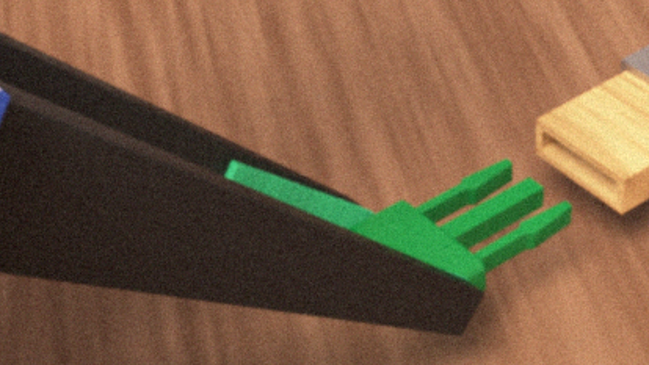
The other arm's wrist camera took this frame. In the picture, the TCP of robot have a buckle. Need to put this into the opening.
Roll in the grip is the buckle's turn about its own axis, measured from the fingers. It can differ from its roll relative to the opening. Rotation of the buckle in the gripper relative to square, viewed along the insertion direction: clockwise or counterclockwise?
Clockwise

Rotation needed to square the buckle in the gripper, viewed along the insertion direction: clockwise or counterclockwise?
Counterclockwise
